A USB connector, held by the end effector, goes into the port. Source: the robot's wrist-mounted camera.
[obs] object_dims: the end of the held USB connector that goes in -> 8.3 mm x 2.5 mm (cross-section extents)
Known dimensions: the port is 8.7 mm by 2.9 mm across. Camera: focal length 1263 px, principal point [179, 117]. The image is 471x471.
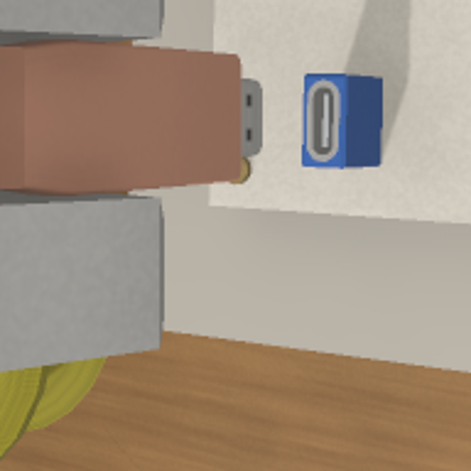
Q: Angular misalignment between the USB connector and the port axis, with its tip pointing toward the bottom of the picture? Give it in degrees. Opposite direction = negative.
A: 0
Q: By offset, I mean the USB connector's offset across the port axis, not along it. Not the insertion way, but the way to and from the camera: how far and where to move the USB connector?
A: 4.2 mm farther from the camera
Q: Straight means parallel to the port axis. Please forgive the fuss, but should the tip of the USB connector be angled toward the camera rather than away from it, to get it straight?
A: Yes
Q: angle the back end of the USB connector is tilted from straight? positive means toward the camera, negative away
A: +2°
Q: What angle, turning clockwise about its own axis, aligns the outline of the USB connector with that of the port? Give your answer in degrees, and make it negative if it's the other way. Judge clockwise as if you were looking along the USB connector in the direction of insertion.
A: +1
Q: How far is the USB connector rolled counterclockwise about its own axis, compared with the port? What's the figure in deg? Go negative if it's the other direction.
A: +1
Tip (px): [252, 117]
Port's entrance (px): [323, 120]
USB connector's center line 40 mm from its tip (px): [21, 117]
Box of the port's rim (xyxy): [312, 87, 333, 154]
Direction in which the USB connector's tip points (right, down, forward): [0.51, 0.00, 0.86]
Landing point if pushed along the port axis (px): [353, 119]
